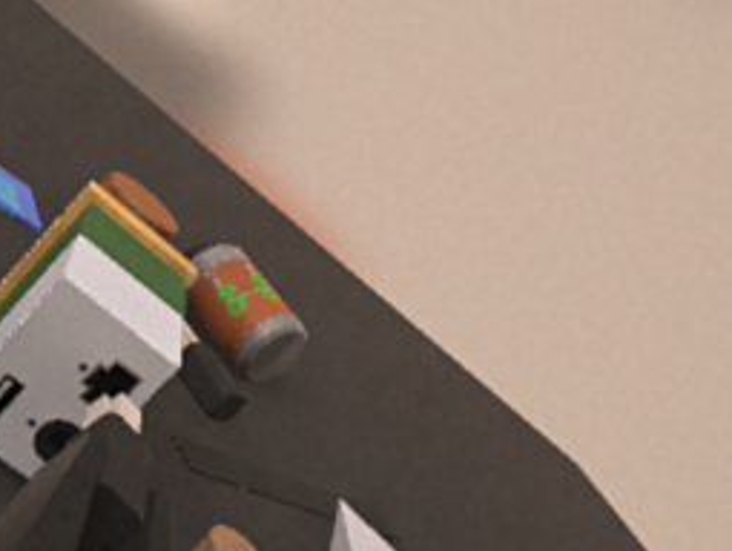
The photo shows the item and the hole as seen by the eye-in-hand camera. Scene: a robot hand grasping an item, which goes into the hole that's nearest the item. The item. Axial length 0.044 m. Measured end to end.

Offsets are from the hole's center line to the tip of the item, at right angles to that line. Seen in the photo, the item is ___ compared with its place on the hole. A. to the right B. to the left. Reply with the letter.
A
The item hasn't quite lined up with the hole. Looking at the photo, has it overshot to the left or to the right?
It has overshot to the right.
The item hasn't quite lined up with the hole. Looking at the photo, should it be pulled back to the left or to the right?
It should be pulled back to the left.
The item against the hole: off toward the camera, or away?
away
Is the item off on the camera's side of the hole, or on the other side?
the other side
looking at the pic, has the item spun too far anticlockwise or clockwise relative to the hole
clockwise
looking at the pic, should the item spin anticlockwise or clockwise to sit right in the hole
anticlockwise
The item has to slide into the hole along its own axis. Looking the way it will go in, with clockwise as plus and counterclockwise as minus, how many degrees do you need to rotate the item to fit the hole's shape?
-9°
